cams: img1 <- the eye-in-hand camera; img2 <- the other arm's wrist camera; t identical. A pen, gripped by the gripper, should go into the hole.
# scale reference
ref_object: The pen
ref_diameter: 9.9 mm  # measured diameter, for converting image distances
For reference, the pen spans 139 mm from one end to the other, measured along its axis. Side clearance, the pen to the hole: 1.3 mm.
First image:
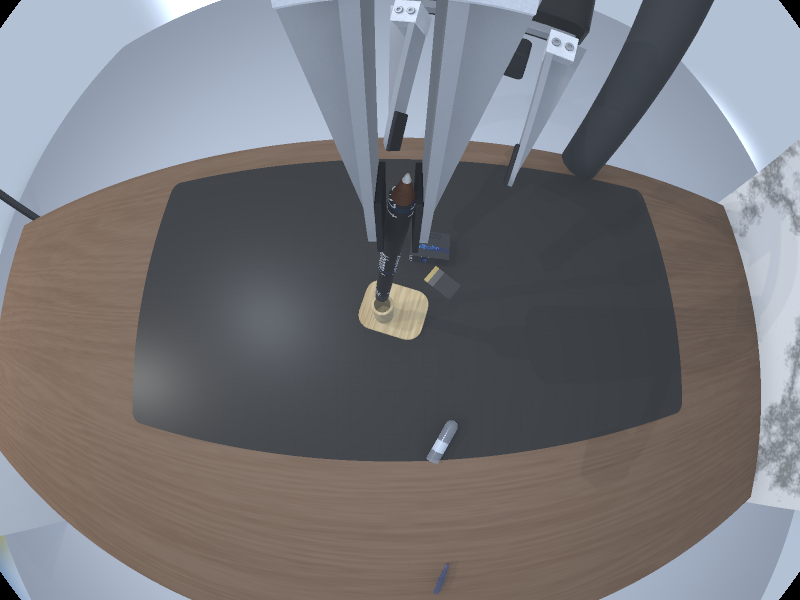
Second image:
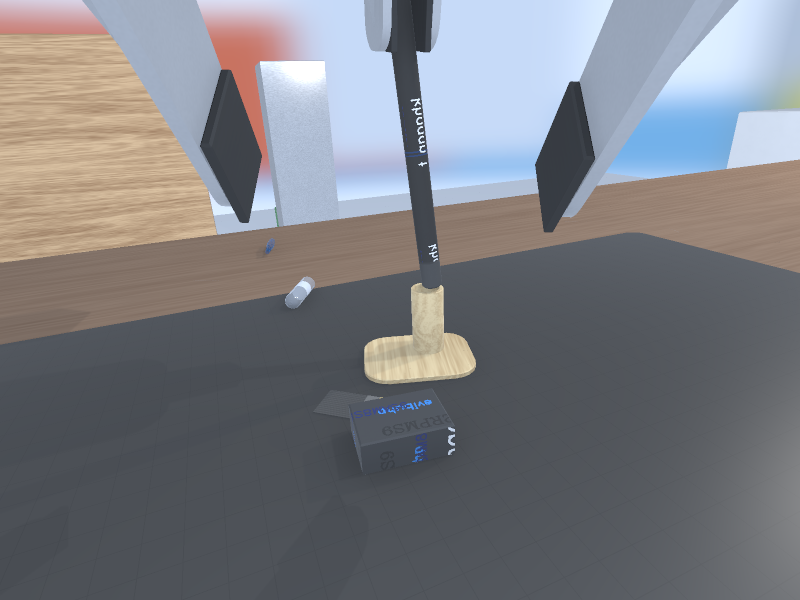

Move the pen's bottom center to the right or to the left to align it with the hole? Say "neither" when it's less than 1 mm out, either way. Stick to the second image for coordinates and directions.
left
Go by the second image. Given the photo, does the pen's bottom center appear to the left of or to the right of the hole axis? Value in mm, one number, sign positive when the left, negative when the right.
-2.6
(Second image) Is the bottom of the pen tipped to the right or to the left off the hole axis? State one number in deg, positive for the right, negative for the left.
5
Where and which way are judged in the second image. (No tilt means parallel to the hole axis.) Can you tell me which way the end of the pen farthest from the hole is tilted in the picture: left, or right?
Left
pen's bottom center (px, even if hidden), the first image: [381, 295]
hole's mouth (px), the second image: [427, 287]
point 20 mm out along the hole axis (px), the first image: [381, 296]
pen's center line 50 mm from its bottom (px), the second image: [419, 182]
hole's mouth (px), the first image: [382, 304]
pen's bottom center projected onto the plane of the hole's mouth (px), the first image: [382, 296]
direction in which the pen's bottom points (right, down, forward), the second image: [0.14, 0.90, 0.41]
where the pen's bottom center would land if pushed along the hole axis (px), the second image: [432, 291]
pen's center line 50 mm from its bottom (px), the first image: [386, 272]
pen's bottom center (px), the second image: [432, 285]
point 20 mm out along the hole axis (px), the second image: [426, 249]
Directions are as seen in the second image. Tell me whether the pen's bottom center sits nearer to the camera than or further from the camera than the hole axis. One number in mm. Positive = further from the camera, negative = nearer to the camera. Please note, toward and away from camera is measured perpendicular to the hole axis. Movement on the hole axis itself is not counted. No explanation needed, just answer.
-5.0
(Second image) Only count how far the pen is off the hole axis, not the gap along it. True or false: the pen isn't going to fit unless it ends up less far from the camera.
False
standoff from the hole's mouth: 3.0 mm
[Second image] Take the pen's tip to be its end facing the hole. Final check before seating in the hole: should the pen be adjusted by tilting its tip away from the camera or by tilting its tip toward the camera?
It should be adjusted by tilting its tip 2° toward the camera.
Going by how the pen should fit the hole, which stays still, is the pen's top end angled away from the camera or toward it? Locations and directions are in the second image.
The top end is angled 2 degrees toward the camera.
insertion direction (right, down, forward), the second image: [0.05, 0.92, 0.38]
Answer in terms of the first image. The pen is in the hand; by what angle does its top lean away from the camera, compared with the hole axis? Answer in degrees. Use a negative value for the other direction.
-1
